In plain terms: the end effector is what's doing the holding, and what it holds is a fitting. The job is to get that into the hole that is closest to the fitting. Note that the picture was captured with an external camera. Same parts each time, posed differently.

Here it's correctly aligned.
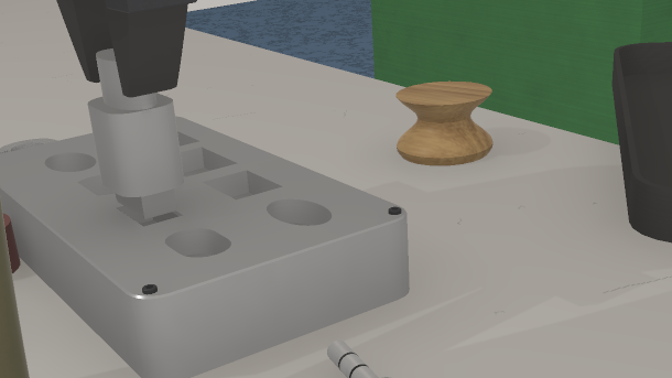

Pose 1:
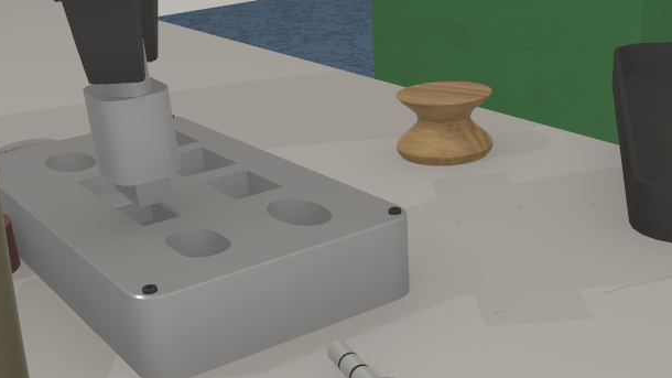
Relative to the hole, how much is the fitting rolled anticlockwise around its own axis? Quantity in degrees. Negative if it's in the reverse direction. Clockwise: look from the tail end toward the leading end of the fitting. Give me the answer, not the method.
-3
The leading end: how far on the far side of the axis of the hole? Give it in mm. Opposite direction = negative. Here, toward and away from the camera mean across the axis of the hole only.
-2.5
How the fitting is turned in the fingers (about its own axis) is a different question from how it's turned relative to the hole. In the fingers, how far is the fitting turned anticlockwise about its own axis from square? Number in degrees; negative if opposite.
29
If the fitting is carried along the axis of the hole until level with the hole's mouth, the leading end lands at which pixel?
(146, 213)
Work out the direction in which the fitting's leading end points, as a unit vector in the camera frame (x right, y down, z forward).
[0.09, 0.89, 0.44]

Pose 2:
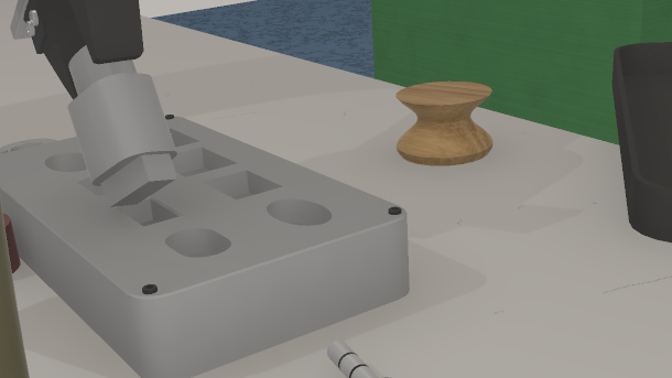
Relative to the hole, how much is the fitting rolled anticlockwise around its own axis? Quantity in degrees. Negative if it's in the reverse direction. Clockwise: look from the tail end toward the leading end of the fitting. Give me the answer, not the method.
20
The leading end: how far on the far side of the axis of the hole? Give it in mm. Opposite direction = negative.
-5.3
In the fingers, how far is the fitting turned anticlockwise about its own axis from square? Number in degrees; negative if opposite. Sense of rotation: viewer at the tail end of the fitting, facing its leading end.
20
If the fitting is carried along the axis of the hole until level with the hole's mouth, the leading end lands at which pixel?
(146, 215)
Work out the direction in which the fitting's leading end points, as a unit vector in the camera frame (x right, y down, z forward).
[0.32, 0.94, -0.10]

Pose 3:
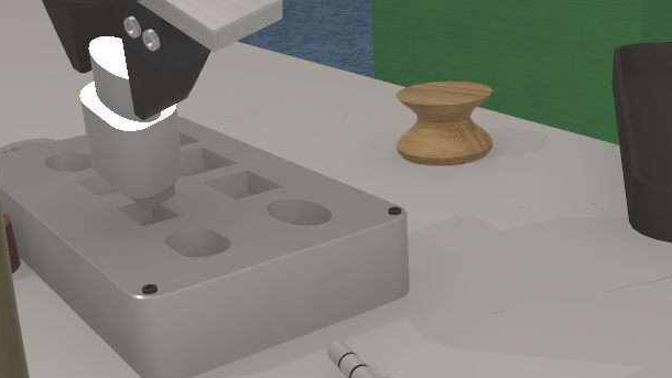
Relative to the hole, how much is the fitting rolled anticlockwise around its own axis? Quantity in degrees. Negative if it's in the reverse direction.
11
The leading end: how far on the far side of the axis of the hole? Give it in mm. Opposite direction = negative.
1.3
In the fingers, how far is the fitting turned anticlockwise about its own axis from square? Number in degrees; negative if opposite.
0
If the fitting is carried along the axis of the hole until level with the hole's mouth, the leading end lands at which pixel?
(142, 209)
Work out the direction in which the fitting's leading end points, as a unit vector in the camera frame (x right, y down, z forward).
[-0.03, 0.67, 0.74]

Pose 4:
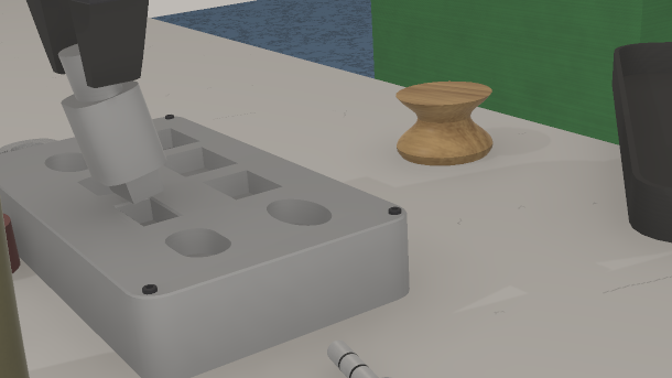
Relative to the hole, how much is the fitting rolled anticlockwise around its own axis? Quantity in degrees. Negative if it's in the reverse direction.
-2
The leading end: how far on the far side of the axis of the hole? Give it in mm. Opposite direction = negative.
8.7
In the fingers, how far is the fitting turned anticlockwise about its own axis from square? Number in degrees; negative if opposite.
-2
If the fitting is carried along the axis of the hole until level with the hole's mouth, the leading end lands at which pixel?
(139, 203)
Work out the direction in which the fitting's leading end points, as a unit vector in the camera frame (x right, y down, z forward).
[0.28, 0.86, 0.43]

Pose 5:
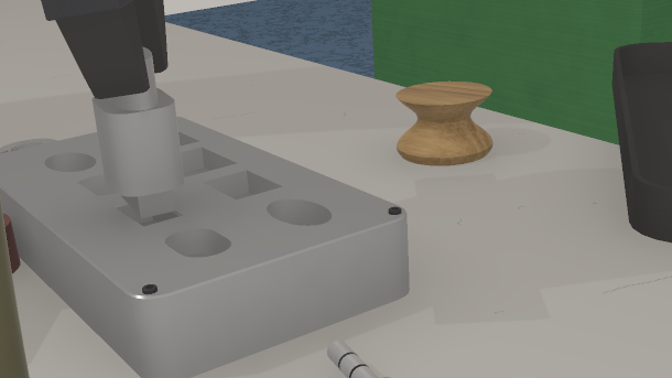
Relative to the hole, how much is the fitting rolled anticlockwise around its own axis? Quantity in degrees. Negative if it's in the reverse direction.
-7
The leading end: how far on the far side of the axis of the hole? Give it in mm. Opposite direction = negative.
-0.3
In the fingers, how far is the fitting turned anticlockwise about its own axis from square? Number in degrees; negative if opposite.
29
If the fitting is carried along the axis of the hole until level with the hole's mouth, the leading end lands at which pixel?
(148, 210)
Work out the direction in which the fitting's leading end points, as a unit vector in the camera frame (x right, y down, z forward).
[0.05, 0.89, 0.45]
